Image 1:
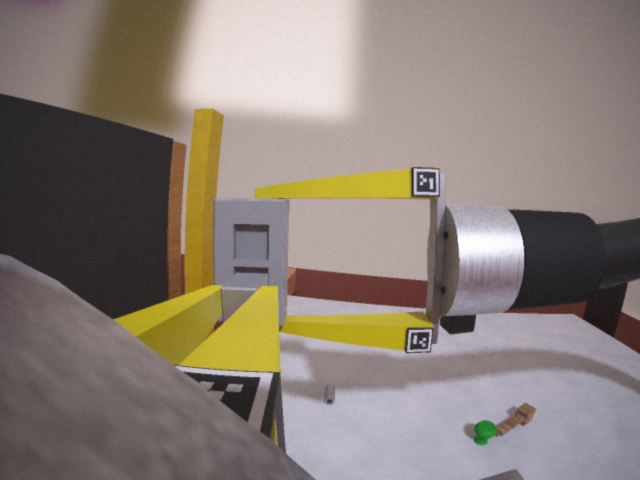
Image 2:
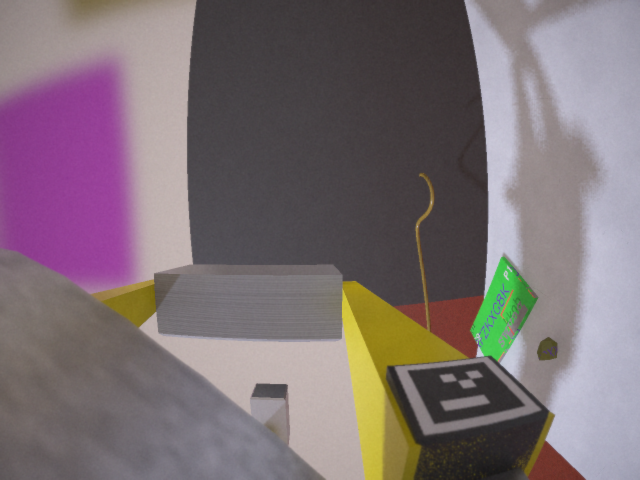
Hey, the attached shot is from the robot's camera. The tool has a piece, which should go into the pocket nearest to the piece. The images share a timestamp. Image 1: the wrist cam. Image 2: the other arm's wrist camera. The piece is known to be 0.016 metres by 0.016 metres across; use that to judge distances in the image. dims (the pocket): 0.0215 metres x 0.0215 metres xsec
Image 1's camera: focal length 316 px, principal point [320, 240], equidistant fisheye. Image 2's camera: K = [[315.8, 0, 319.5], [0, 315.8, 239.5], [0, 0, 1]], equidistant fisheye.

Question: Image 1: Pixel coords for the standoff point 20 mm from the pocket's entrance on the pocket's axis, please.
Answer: [243, 293]
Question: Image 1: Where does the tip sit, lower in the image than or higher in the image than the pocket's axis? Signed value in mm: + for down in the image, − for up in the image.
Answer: -5
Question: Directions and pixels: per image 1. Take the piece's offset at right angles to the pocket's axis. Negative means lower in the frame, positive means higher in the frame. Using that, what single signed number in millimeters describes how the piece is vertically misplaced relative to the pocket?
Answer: +5 mm
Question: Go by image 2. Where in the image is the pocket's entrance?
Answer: [280, 328]
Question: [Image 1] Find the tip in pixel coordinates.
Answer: [252, 288]
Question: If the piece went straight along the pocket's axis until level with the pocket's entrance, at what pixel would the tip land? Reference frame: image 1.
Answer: [261, 275]
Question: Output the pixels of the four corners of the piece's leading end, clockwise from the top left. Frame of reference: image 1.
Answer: [238, 273], [266, 274], [267, 302], [239, 301]
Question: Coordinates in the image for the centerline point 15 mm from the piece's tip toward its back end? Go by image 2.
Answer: [271, 416]
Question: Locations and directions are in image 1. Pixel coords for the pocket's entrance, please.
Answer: [250, 284]
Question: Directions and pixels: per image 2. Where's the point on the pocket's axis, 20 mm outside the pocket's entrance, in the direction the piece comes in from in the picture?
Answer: [281, 367]
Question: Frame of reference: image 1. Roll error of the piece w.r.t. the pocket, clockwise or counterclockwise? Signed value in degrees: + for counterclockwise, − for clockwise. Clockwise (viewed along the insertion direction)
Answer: 1
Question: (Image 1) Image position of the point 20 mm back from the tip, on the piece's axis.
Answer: [244, 299]
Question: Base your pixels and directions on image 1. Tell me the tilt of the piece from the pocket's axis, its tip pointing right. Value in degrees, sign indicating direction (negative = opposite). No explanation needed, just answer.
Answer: 0
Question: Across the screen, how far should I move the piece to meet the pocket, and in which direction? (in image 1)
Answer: 7 mm to the left
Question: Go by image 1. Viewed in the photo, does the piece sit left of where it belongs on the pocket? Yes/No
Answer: No
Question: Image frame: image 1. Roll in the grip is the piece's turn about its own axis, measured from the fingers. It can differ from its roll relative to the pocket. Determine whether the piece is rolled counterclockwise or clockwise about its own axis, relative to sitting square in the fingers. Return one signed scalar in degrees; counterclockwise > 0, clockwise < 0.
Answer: -1
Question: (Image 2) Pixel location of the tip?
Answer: [269, 390]
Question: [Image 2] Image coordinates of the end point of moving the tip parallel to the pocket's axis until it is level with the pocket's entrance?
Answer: [266, 332]
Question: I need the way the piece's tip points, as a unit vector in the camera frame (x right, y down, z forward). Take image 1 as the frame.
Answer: [-0.02, -0.10, 0.99]
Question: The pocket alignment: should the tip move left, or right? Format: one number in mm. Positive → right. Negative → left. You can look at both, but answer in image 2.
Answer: 6
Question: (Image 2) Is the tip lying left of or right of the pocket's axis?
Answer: left
